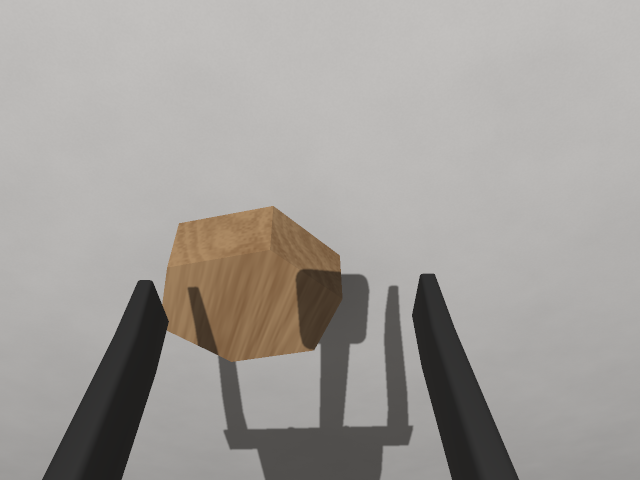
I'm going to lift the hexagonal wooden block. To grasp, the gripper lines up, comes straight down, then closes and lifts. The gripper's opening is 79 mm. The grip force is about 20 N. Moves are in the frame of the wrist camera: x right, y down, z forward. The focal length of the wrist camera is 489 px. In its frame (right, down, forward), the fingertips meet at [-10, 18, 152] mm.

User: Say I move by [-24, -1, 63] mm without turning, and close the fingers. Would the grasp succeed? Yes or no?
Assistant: No

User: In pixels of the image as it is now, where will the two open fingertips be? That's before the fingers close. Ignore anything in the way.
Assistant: [152, 282] and [332, 278]
